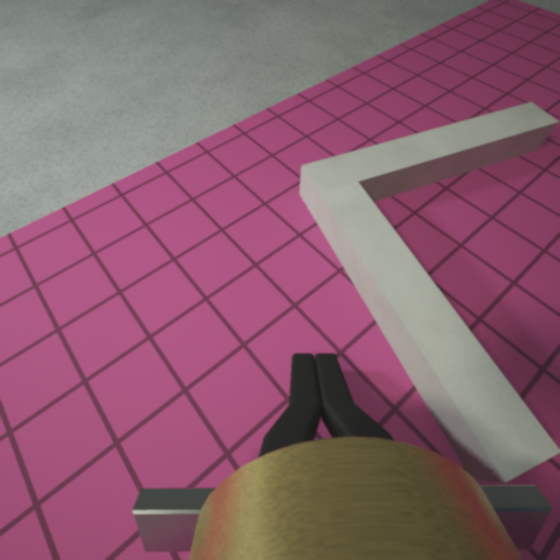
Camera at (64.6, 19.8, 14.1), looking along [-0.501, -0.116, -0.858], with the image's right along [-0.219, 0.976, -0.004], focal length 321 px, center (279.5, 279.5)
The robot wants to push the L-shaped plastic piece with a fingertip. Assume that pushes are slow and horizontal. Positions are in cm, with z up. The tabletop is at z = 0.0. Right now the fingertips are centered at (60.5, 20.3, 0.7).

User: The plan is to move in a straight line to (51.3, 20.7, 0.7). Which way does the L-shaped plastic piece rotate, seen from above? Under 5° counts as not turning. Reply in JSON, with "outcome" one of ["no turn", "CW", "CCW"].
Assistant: {"outcome": "CW"}

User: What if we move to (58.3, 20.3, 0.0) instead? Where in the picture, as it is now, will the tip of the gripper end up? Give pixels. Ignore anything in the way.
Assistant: (320, 321)
